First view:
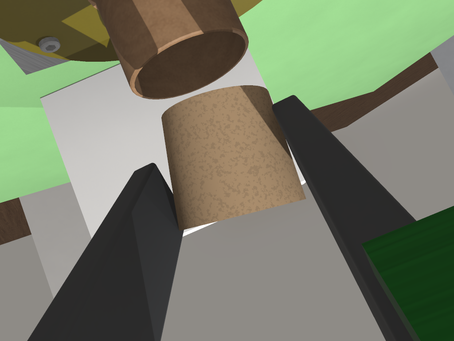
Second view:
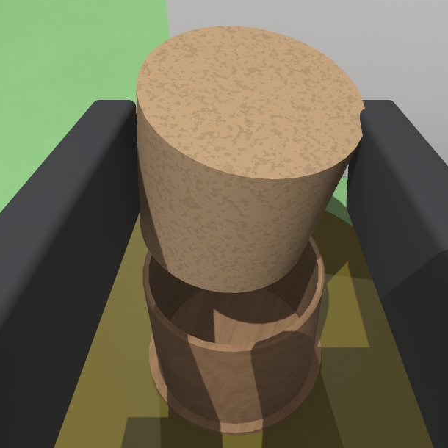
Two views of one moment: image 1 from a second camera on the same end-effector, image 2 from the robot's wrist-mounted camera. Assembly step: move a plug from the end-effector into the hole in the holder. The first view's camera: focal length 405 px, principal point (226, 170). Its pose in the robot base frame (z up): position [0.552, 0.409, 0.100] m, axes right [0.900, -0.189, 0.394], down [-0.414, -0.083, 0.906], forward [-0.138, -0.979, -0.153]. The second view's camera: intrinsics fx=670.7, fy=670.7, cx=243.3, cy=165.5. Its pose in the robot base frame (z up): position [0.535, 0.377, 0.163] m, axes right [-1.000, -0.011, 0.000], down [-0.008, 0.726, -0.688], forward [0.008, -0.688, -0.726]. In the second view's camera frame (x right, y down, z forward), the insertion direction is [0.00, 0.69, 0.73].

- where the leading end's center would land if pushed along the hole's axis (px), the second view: (225, 263)
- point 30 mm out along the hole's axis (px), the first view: (232, 161)
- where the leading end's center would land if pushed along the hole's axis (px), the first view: (197, 66)
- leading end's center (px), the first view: (215, 107)
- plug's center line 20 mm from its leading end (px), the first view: (232, 174)
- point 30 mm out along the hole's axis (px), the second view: (231, 165)
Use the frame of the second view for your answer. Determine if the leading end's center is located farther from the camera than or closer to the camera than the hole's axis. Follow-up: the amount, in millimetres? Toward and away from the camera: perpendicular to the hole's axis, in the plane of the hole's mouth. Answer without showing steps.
1.1 mm farther
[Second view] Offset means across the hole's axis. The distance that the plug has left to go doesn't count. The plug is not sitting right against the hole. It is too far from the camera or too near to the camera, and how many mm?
Too far from the camera, by 1.1 mm.
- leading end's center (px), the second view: (223, 221)
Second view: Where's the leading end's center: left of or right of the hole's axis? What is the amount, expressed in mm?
1.7 mm left
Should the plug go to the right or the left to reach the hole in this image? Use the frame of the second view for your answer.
The right
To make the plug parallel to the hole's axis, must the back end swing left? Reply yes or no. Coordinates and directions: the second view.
yes
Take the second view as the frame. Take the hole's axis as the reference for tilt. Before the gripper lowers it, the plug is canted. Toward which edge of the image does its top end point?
Right
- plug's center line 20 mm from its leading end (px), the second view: (241, 147)
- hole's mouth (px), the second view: (233, 267)
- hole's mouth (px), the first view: (191, 68)
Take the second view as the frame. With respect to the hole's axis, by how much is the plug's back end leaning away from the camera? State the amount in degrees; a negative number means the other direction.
0
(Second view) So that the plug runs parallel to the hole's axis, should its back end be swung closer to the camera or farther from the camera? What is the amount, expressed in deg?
0 deg
